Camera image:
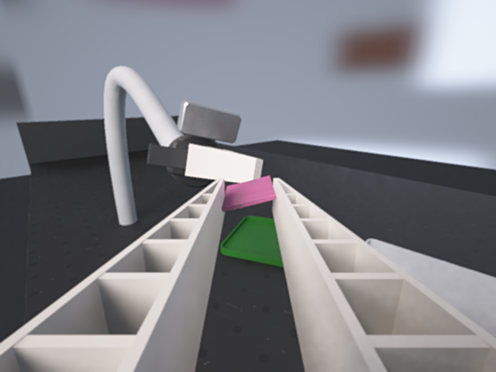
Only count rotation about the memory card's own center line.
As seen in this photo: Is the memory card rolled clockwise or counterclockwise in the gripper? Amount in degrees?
14.5° counterclockwise
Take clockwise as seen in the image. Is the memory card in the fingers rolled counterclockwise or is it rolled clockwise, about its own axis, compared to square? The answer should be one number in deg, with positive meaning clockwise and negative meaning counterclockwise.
-14.5
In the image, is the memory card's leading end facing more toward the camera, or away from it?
Away
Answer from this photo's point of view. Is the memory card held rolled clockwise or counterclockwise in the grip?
Counterclockwise
